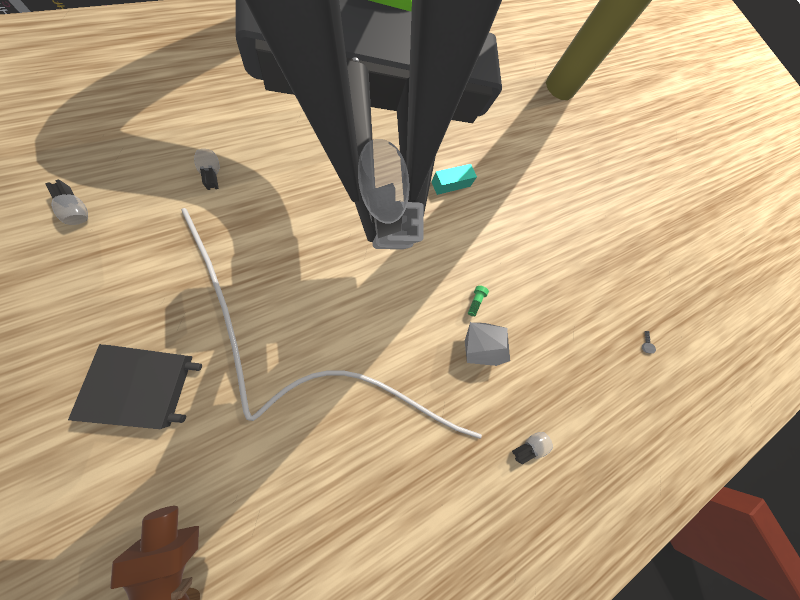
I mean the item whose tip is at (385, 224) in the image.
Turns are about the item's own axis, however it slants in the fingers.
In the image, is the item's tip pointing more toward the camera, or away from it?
Away

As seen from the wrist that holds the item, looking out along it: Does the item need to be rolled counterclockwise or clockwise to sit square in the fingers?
Clockwise

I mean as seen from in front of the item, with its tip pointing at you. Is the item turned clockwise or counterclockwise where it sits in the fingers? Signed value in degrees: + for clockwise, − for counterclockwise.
18
